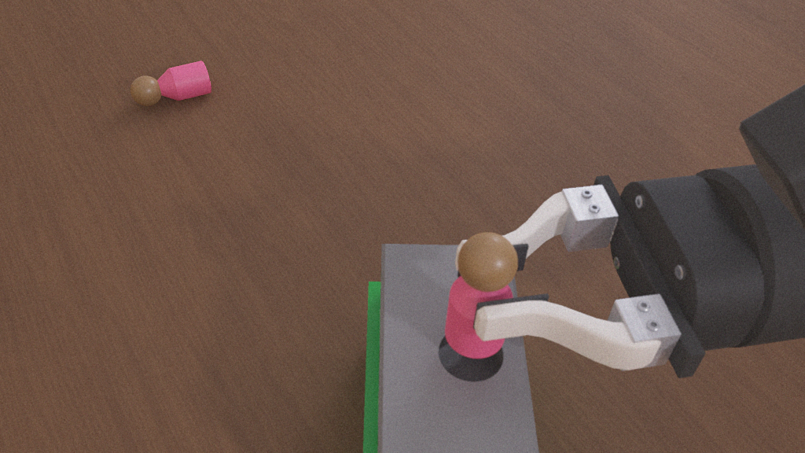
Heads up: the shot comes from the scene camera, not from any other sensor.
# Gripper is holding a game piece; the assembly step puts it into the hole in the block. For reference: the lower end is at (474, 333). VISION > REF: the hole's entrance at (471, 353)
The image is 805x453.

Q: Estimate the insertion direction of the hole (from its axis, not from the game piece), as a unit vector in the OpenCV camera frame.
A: [-0.04, 0.68, 0.73]
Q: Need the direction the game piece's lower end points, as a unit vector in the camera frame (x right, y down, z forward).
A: [-0.04, 0.69, 0.73]
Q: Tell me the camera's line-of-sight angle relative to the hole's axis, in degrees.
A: 34.5
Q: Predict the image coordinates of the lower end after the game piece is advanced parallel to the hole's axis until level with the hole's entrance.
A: (473, 343)
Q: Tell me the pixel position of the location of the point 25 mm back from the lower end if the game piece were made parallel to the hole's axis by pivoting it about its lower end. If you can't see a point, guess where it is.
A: (481, 293)
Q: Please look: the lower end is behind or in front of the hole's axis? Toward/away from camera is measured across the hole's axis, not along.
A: Behind
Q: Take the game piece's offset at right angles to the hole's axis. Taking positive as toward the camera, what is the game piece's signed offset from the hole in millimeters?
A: -5 mm
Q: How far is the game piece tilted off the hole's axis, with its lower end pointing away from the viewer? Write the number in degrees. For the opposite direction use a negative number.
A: 0.0
